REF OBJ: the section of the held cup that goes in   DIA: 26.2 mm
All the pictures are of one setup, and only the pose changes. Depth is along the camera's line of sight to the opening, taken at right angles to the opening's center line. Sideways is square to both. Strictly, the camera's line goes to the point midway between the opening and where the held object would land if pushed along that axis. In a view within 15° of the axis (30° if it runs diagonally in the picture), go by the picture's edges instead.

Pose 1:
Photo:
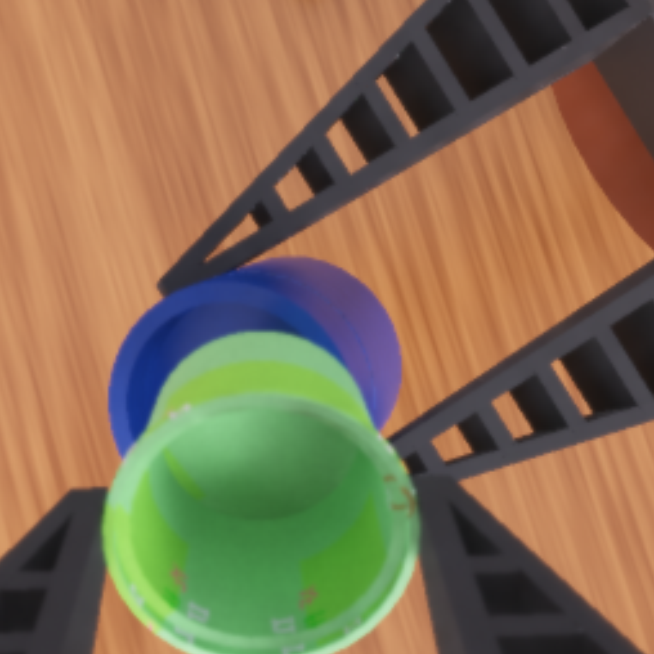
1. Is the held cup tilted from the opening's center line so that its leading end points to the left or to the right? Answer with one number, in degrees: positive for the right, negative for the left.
-16
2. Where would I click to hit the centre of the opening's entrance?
(229, 411)
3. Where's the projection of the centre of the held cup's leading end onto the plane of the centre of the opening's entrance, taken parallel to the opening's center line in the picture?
(282, 412)
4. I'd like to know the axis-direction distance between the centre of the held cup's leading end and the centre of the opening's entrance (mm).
10.4

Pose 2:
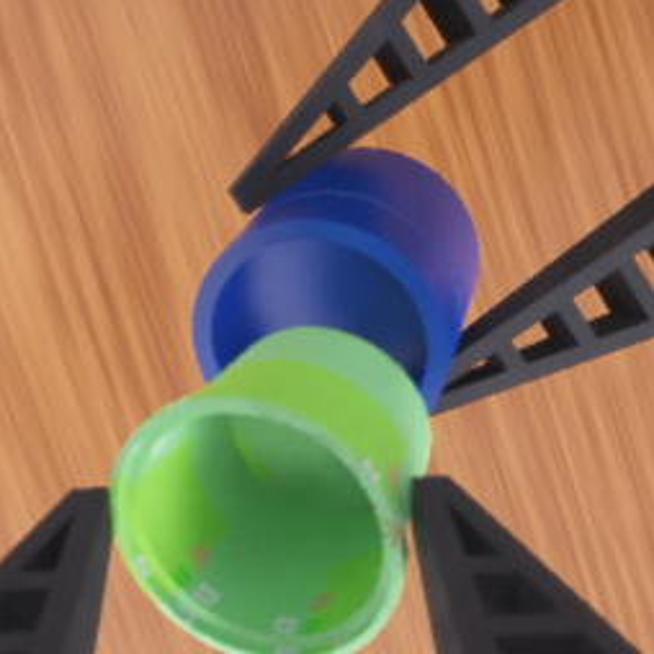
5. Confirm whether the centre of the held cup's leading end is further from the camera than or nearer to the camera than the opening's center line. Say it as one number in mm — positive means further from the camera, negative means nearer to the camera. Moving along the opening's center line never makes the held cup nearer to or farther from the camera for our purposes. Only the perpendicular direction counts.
+1.8
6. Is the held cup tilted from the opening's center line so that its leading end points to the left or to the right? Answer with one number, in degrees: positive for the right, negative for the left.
+4
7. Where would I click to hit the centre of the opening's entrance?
(316, 344)
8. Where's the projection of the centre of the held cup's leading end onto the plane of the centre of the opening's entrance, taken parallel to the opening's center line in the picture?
(349, 375)
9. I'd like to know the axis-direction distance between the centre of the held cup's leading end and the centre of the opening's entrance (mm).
14.2
